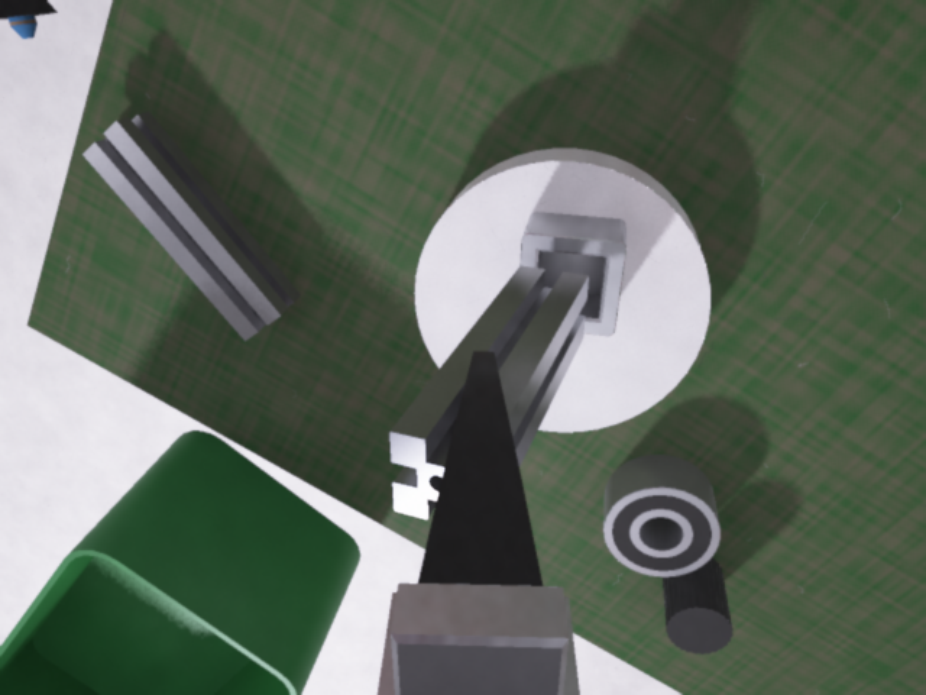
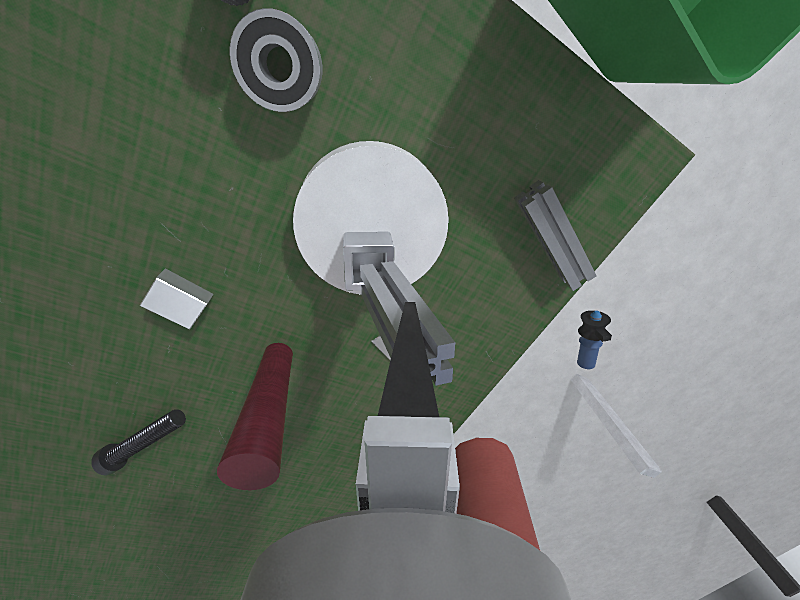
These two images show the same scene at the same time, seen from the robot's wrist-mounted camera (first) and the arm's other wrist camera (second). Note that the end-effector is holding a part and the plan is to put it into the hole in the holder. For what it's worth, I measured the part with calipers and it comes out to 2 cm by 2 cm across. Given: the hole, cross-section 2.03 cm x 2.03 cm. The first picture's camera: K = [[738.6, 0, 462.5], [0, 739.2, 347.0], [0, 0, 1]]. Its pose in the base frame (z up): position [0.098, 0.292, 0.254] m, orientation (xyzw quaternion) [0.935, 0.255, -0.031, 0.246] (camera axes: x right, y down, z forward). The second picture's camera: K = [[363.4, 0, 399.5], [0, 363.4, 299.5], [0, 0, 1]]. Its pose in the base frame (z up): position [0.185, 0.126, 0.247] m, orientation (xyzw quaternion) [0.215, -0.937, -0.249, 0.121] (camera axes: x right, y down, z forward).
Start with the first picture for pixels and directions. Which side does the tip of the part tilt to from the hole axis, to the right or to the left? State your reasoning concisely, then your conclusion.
Tip at x=552, y=302
50 mm back along its center line: x=497, y=390
If it were straight, that would be at x=535, y=387
The difference has a component of 37.6 px to the left
At about 4.31 px/mm, that's 37.6 / 4.31 = 8.7 mm
Its back end leans asin(8.7 / 50) = 10° that way, so its tip points to the right
Final answer: right
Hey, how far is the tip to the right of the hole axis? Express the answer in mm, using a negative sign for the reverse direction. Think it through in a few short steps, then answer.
Tip at x=552, y=302, hole at x=569, y=286
Gap along the axis ≈ 13.6 mm
Pushed straight in, it lands at x=555, y=284
Its miss has a component of 13.7 px to the left
Scale that way ≈ 3.3 px/mm
Offset = 13.7 / 3.3 = 4.2 mm
Final answer: -4.2
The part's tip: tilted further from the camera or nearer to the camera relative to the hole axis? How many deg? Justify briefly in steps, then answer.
Tip at x=552, y=302
50 mm back along its center line: x=497, y=390
If it were straight, that would be at x=535, y=387
The difference has a component of 11.8 px further from the camera
At about 3.71 px/mm, that's 11.8 / 3.71 = 3.2 mm
Its back end leans asin(3.2 / 50) = 4° that way, so its tip points nearer to the camera
Final answer: nearer, 4 deg
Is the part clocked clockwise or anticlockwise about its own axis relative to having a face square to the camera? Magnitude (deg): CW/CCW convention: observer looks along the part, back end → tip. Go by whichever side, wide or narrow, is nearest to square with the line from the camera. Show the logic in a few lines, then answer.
Across its tip, its midline runs from x=519, y=297 to x=586, y=307
Square to the camera, that would run from x=522, y=284 to x=581, y=320
So it's rolled about 25° anticlockwise
Final answer: anticlockwise, 25 deg
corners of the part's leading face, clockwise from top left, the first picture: x=520, y=265, x=589, y=275, x=583, y=338, x=517, y=327
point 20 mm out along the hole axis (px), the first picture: x=565, y=312
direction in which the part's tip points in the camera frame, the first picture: [0.36, -0.46, 0.81]
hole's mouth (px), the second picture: x=369, y=268
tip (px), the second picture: x=377, y=278
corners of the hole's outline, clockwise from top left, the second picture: x=352, y=254, x=385, y=253, x=385, y=282, x=353, y=283
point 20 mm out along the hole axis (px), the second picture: x=370, y=284
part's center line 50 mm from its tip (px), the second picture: x=403, y=321
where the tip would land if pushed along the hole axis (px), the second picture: x=375, y=268
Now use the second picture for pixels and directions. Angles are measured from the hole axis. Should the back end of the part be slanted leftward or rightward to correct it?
It should be slanted leftward.
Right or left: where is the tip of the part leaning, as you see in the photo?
left
